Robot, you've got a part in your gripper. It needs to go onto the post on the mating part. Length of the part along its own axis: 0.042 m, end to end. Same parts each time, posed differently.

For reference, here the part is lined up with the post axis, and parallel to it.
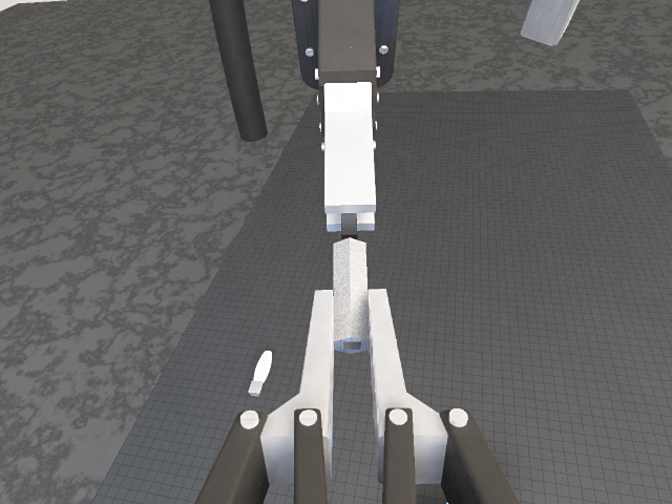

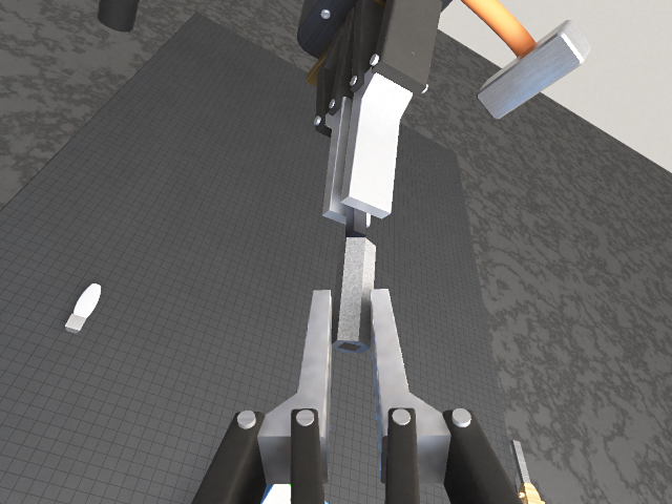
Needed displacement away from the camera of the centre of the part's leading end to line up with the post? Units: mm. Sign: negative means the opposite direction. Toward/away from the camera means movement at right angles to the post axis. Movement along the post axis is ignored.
1.0
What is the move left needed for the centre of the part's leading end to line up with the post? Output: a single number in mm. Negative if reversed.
0.7
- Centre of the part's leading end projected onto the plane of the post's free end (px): (357, 234)

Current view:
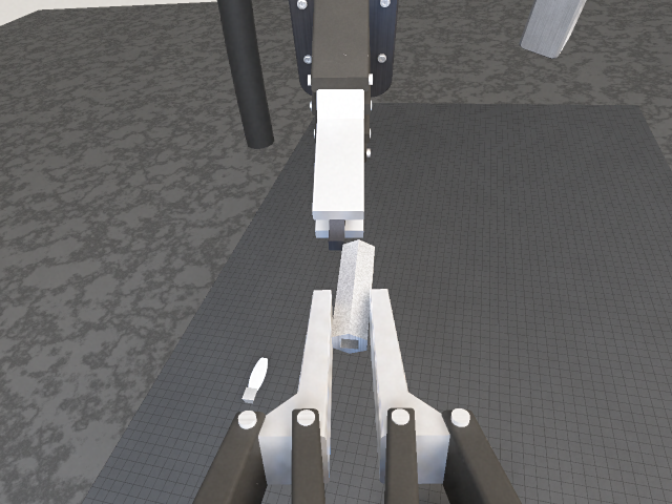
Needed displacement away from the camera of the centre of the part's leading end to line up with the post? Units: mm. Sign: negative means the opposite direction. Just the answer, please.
-1.8
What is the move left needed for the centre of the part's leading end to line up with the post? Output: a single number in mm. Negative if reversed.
9.0
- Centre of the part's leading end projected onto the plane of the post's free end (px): (358, 249)

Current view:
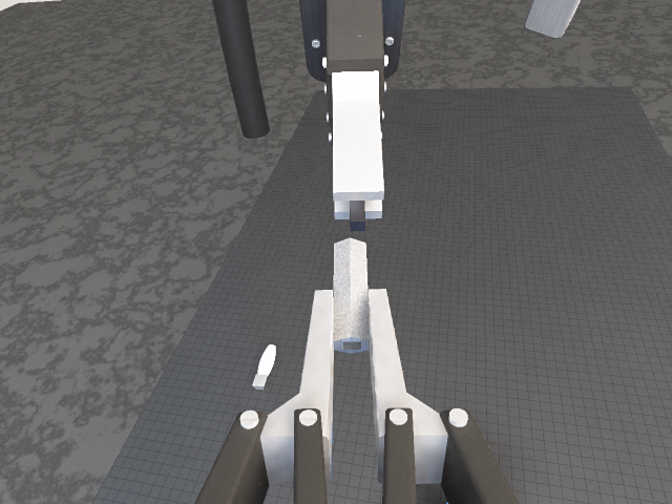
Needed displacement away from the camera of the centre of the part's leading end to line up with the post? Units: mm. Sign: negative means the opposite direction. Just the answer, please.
-1.9
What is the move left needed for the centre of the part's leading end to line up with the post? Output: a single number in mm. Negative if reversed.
-3.3
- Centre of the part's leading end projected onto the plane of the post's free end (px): (349, 229)

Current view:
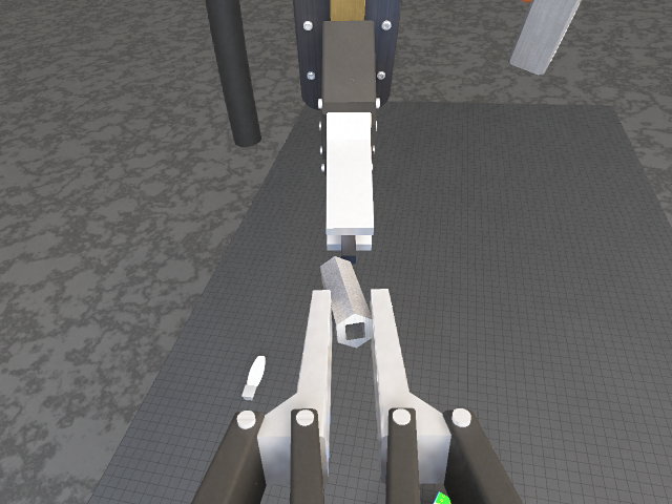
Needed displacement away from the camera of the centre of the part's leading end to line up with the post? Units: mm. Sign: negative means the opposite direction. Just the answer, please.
3.6
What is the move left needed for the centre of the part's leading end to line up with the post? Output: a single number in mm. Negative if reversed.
-5.5
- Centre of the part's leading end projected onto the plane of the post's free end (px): (335, 255)

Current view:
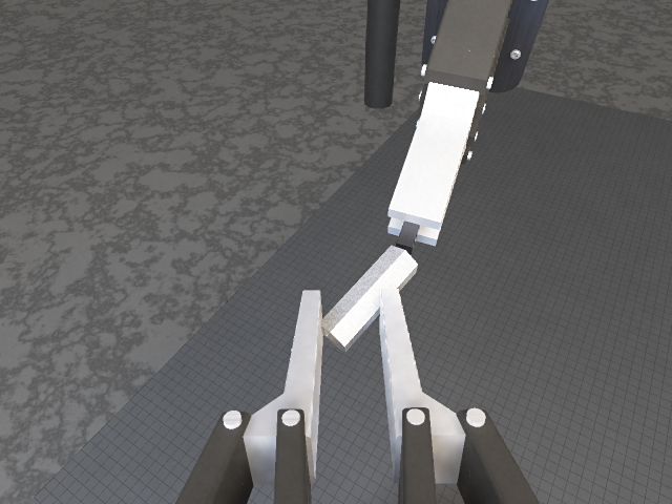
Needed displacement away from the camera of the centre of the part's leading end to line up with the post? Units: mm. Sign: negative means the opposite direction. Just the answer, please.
0.2
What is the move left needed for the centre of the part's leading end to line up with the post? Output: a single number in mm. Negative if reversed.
1.4
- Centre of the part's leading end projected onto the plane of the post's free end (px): (406, 250)

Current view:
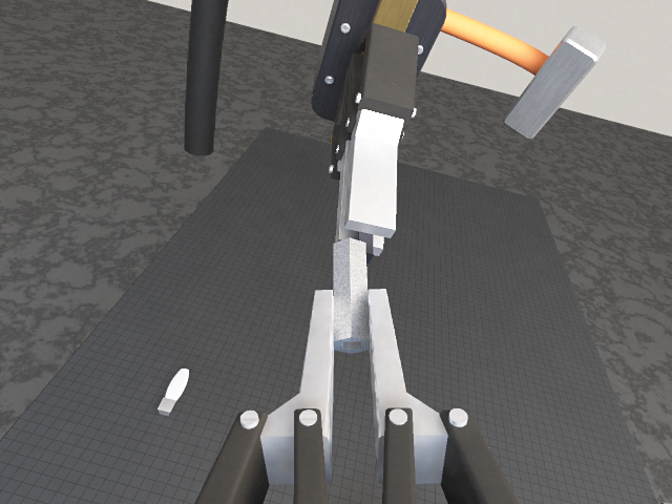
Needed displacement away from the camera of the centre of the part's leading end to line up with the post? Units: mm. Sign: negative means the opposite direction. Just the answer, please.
7.1
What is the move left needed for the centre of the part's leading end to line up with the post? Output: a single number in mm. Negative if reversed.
-5.9
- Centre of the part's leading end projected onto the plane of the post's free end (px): (349, 246)

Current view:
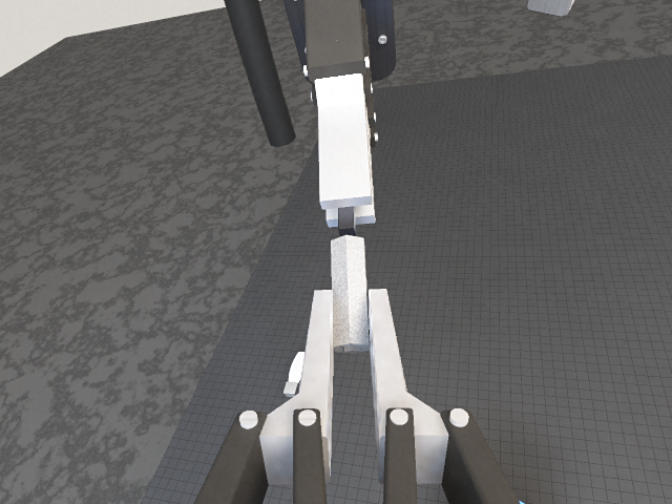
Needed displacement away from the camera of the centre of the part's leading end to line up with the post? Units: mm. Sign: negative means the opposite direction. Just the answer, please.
1.4
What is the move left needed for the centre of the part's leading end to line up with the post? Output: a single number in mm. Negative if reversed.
0.3
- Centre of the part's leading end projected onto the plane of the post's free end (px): (347, 231)
